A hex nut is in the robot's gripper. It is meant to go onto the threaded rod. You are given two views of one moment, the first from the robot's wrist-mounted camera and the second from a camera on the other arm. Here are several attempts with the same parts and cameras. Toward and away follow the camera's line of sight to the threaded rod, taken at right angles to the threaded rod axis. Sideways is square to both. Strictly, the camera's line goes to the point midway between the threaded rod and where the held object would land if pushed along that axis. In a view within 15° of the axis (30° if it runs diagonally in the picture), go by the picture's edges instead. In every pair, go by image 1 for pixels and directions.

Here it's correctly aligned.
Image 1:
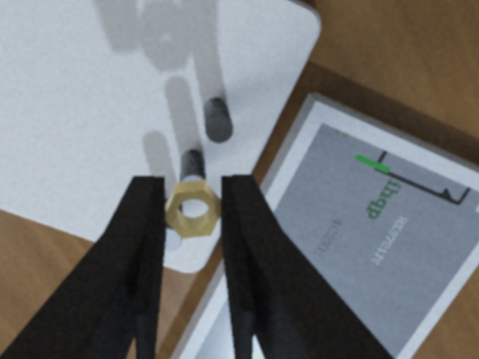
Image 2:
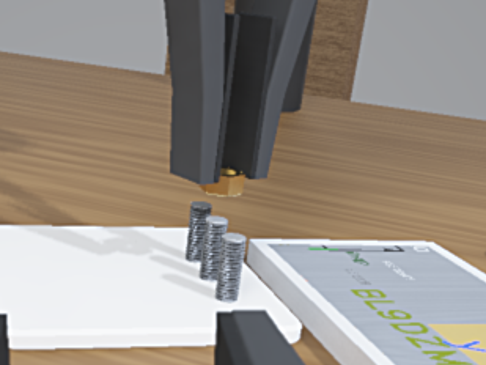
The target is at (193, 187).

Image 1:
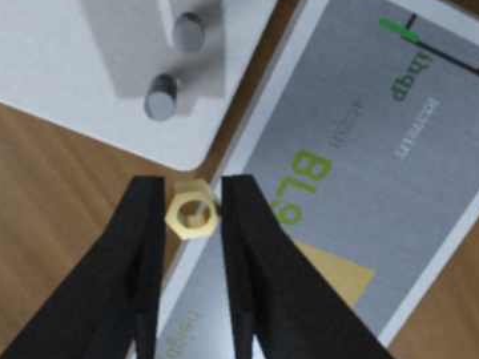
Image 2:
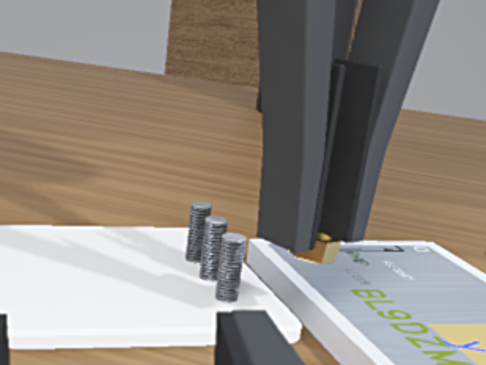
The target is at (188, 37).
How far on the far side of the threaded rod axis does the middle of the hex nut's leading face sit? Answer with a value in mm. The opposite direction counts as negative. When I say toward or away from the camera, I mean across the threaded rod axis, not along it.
31.6

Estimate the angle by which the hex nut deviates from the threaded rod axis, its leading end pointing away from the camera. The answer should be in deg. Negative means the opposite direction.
-2

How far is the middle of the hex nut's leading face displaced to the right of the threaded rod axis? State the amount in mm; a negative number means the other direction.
0.8
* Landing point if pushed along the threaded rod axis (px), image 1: (191, 200)

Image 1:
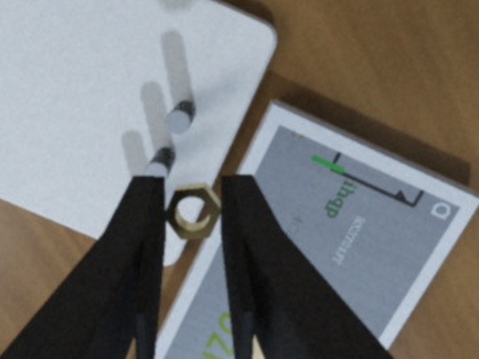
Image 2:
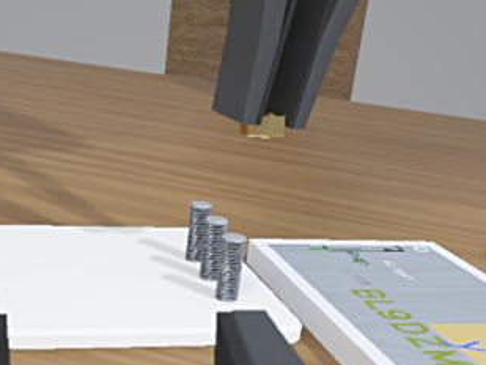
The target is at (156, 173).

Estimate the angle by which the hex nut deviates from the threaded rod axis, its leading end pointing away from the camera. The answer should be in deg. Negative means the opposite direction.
5

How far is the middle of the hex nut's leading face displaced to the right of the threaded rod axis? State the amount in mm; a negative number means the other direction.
10.4
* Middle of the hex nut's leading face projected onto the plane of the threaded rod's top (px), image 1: (202, 176)
